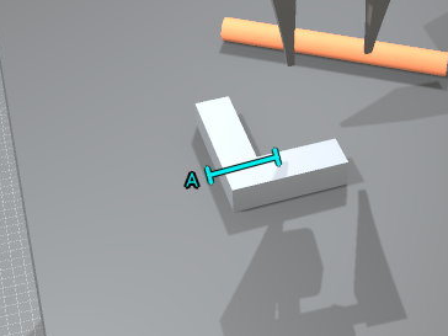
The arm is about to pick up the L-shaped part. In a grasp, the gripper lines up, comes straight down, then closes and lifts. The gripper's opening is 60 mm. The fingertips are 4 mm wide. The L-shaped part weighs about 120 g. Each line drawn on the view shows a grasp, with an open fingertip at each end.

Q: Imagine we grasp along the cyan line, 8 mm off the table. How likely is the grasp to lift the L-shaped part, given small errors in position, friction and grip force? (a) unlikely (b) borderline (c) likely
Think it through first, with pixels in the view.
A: Open fingertips: (209, 175) and (276, 157)
Way in: clear.
The fingers overlap it by 18 mm from their tips.
Width at the pads: 30 mm
Once gripped, the pads press on it head-on.
Weight: about 120 g
Center of mass: (258, 159), 17 mm horizontally from the middle of where it's gripped
The pads can hold that.
Answer: c
